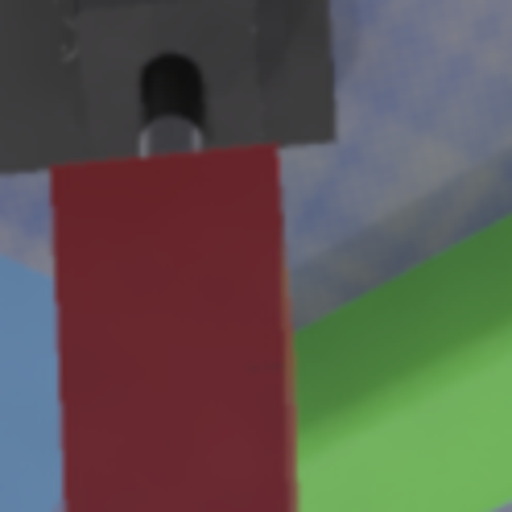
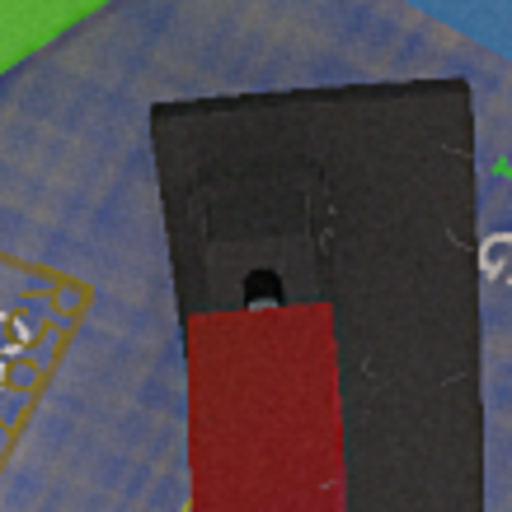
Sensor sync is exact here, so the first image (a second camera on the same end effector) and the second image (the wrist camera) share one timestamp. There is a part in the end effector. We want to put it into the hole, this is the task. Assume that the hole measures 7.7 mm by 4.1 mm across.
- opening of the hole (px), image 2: (264, 301)
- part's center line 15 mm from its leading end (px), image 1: (178, 313)
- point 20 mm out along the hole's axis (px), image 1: (180, 298)
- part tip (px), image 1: (173, 166)

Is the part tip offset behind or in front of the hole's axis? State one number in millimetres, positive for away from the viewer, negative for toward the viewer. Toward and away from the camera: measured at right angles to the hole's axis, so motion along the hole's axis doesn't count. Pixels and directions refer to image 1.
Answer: 0.0

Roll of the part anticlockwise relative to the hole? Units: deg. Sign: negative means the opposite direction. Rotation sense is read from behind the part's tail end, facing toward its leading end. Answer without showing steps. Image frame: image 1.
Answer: 0
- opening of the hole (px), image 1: (174, 110)
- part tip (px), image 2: (266, 329)
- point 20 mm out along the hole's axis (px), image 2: (266, 395)
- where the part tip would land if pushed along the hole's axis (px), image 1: (171, 110)
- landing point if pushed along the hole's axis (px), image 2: (266, 302)
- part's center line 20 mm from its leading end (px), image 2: (268, 429)
